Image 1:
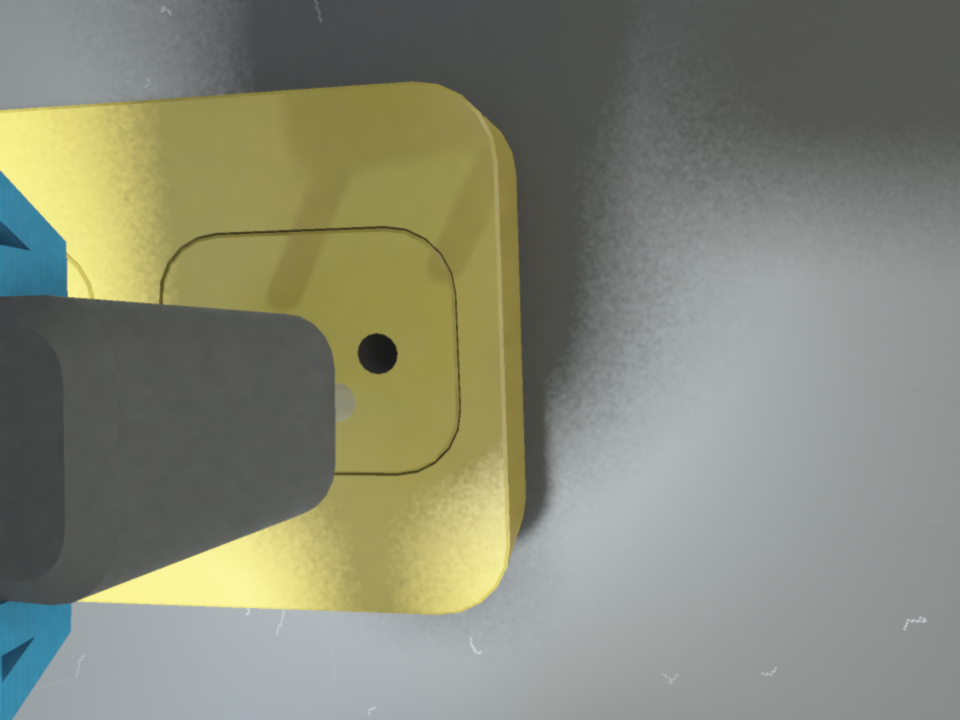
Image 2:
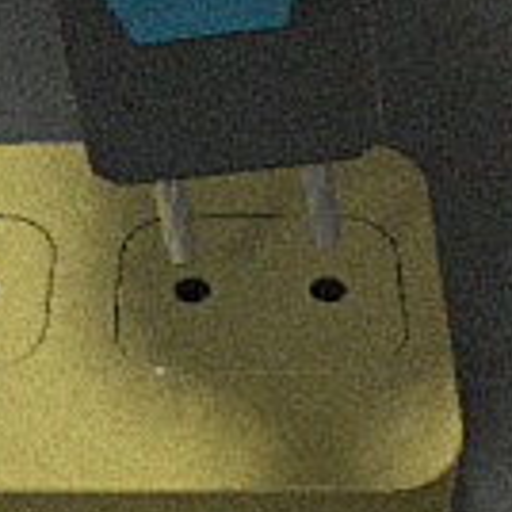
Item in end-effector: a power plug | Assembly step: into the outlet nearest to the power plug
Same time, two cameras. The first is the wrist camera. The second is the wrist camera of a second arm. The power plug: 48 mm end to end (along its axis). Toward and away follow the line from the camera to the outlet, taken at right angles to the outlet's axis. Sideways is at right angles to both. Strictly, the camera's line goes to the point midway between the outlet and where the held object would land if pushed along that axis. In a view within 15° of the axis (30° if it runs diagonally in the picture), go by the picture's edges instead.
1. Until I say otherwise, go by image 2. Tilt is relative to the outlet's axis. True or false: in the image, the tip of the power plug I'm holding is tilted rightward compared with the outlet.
True
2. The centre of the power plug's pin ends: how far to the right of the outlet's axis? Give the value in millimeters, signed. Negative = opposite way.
-1
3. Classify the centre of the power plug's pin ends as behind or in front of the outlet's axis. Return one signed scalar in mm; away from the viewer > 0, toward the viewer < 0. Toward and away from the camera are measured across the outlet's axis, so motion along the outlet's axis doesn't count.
-4
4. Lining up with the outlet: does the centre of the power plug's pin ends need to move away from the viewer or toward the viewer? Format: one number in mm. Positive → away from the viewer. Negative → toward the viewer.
4
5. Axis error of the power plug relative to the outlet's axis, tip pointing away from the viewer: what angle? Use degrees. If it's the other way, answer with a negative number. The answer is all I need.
-8
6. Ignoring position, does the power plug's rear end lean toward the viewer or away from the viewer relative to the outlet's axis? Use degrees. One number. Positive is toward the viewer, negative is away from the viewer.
-8
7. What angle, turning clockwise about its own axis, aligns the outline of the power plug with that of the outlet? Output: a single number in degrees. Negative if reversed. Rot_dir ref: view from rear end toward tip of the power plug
0
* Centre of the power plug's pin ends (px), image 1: [266, 401]
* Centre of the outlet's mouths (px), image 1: [307, 354]
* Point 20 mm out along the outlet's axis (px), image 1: [238, 381]
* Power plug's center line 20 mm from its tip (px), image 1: [152, 413]
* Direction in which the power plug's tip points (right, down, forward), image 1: [0.29, -0.01, 0.96]
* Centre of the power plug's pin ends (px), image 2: [254, 250]
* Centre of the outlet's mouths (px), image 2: [260, 290]
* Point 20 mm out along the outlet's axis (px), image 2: [262, 180]
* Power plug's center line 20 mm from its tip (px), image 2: [234, 120]
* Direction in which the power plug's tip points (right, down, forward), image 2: [0.15, 0.80, 0.58]
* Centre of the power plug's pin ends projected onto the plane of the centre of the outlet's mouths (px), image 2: [253, 309]
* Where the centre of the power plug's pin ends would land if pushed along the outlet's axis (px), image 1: [301, 384]
